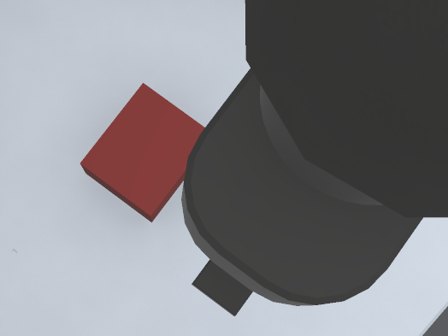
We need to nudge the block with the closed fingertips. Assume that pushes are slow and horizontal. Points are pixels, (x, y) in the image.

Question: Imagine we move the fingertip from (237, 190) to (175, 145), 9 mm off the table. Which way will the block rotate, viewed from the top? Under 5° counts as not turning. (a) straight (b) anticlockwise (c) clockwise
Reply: b
